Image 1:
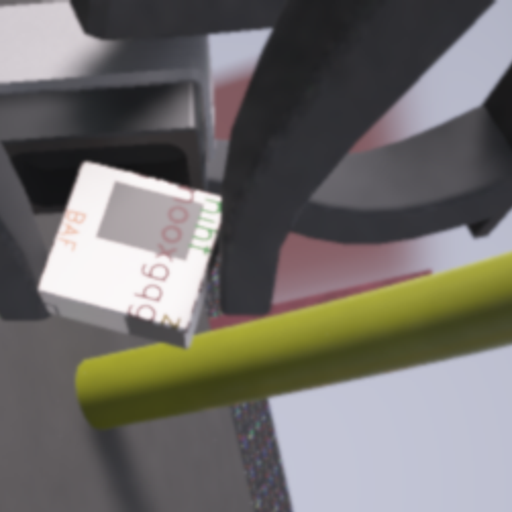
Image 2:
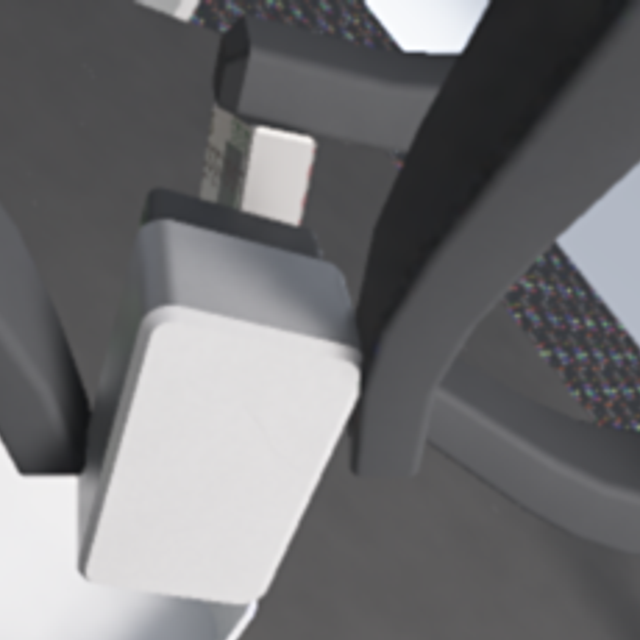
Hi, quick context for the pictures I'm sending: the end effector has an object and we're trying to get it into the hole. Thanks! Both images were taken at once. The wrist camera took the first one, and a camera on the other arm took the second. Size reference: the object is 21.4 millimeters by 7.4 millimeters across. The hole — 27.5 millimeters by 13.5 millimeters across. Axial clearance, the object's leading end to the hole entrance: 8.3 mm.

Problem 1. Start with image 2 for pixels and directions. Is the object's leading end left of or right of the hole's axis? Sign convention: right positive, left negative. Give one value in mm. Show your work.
Leading end at (265, 237), hole at (195, 339)
Gap along the axis ≈ 8.3 mm
Pushed straight in, it lands at (274, 277)
Its miss has a component of 87.9 px right
Scale that way ≈ 9.05 px/mm
Offset = 87.9 / 9.05 = 9.7 mm
Final answer: 9.7
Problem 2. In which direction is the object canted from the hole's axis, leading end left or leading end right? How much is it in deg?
Right, 9°
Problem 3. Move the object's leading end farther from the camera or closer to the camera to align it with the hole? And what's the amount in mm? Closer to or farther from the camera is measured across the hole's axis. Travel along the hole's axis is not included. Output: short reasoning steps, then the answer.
Image 2: leading end at (265, 237), hole at (195, 339)
Image 1: leading end at (157, 193), hole at (101, 176)
Let g be the gap along the axis, d the offset away from image 2's camera, and s the offset to the right in image 2
s ≈ 9.7 mm
In image 2 it looks 10.2 mm out along the axis: 0.57 g - 0.82 d + 0.06 s = 10.2
In image 1 it looks 1.8 mm out along the axis: 0.8 g - 0.13 d - 0.58 s = 1.8
Solving: g = 8.3 mm, d = -5.9 mm
Final answer: Farther, 5.9 mm
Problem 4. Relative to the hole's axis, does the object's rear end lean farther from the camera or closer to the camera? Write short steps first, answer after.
Leading end at (265, 237)
20 mm back along its center line: (229, 199)
If it were straight, that would be at (248, 151)
The difference has a component of 40.5 px farther from the camera
At about 7.79 px/mm, that's 40.5 / 7.79 = 5.2 mm
Its rear end leans asin(5.2 / 20) = 15° that way, so its leading end points closer to the camera
Final answer: Farther
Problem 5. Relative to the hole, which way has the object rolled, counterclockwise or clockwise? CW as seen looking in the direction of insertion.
Clockwise
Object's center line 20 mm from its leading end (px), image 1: (115, 317)
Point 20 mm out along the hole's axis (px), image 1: (99, 291)
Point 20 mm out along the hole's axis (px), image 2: (183, 243)
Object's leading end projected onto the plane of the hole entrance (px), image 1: (156, 145)
